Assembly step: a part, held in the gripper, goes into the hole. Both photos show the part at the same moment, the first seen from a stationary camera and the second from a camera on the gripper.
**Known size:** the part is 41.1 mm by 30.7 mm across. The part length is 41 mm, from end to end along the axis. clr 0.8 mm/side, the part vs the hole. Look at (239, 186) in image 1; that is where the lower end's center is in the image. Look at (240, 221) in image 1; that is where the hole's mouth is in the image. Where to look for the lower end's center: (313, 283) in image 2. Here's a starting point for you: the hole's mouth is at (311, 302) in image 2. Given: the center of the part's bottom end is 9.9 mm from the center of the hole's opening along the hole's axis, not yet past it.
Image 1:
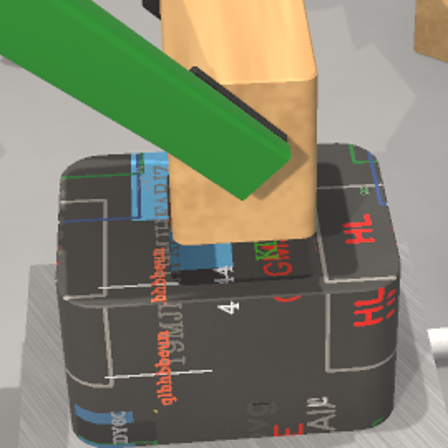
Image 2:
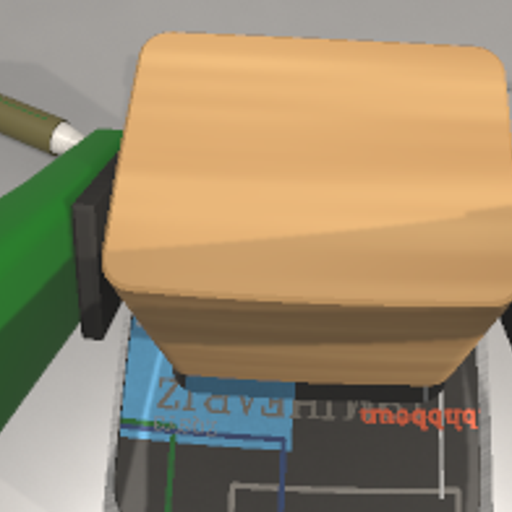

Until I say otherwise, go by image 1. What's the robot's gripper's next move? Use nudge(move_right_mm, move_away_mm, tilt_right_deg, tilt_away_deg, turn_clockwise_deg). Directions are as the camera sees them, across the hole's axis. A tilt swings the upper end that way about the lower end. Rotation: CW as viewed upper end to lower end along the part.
nudge(0.0, 0.1, 0, 0, 0)
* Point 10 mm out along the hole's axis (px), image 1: (239, 185)
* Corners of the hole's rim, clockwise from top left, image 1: (165, 169), (302, 162), (321, 277), (171, 286)
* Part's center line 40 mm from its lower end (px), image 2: (316, 160)
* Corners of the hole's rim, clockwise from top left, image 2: (190, 203), (441, 215), (446, 402), (169, 390)
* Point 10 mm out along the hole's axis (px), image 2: (312, 282)
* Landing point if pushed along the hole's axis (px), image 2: (312, 302)
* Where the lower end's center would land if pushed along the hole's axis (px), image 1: (240, 221)
